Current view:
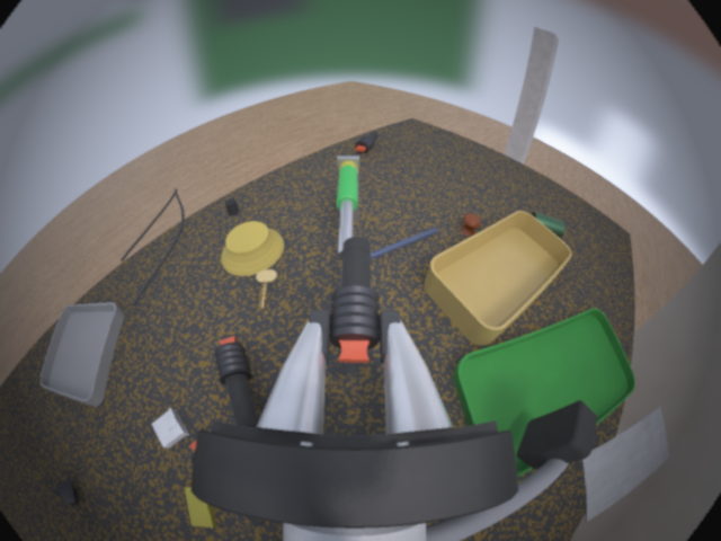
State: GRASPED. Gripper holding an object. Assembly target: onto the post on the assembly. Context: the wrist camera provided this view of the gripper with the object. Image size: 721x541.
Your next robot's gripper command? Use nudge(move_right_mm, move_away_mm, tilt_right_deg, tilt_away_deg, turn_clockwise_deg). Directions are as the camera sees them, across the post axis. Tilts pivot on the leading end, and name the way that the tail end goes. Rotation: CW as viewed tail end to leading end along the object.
nudge(-7.6, 11.2, 1, -3, 0)
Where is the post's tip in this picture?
(345, 255)
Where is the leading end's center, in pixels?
(356, 245)
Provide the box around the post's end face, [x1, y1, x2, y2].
[337, 250, 353, 260]
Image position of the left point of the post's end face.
(337, 255)
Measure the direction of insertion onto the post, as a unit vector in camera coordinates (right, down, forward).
[0.00, -0.77, 0.64]
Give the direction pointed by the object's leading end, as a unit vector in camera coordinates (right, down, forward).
[0.02, -0.80, 0.61]
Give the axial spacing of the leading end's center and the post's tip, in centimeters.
0.15 cm
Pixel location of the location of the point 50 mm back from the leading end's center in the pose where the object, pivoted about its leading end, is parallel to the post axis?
(357, 312)
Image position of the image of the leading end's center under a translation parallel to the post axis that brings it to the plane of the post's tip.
(356, 244)
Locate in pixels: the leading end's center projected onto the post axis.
(345, 257)
